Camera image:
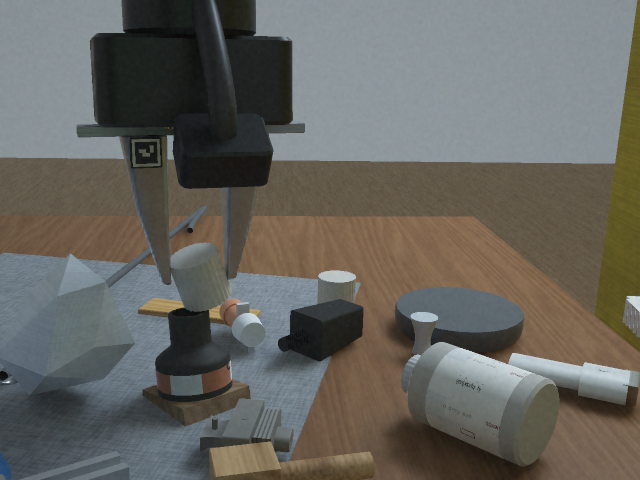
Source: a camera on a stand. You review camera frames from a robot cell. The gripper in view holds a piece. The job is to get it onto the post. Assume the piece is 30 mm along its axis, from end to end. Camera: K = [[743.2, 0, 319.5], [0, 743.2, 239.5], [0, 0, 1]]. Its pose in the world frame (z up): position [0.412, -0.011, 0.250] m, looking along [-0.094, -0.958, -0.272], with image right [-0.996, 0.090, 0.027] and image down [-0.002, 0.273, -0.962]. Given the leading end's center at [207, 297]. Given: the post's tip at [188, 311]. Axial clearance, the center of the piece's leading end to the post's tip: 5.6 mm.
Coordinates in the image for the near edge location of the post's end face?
[188, 316]
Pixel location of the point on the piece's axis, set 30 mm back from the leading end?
[192, 256]
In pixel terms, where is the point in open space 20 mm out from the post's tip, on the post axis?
[185, 279]
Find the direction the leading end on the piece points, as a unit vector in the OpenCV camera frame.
[0.23, 0.86, 0.46]
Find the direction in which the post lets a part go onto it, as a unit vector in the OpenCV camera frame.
[0.06, 0.98, 0.18]
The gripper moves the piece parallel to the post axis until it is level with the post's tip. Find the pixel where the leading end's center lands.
[208, 306]
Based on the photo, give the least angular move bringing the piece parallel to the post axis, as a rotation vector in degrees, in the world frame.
[16, -12, -2]
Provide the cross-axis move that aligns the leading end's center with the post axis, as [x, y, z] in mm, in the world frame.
[11.4, 9.7, 0.1]
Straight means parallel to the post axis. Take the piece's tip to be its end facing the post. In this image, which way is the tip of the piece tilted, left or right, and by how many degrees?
Right, 13.0 degrees
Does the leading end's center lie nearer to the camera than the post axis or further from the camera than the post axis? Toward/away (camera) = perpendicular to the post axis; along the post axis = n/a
Further
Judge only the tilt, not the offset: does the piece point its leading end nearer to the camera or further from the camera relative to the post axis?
Further
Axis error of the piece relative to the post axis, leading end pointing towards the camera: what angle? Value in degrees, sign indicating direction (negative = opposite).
-15.3
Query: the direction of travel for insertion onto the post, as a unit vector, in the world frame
[-0.08, 0.10, -0.99]
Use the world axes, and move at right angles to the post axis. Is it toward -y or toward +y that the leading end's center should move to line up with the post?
+y
